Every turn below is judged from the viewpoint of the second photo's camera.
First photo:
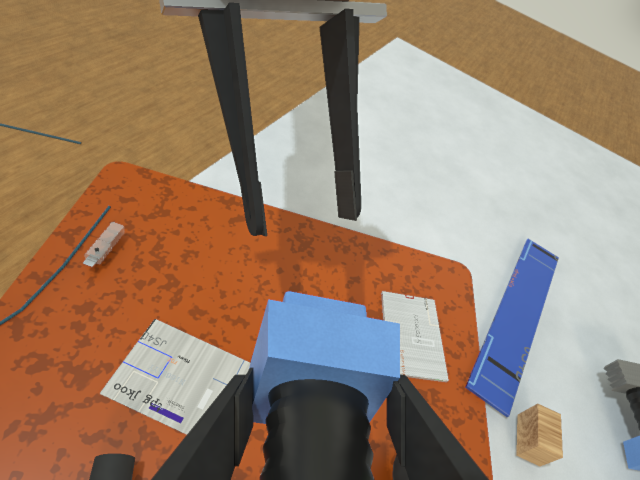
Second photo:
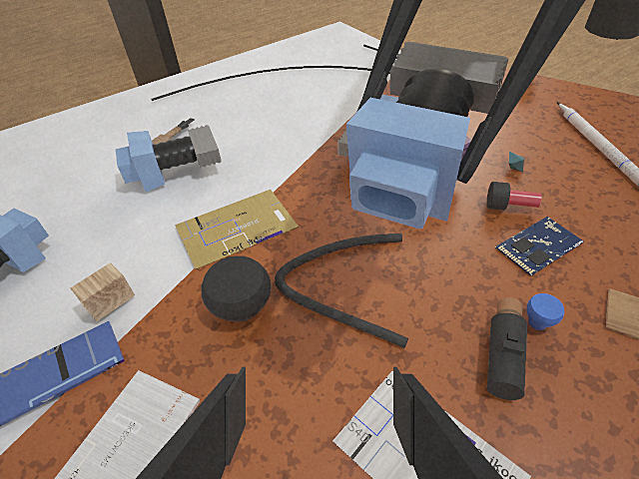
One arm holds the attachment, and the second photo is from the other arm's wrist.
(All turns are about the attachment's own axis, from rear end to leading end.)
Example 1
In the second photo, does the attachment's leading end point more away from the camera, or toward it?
Toward
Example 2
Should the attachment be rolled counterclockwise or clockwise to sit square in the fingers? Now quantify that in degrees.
15° clockwise
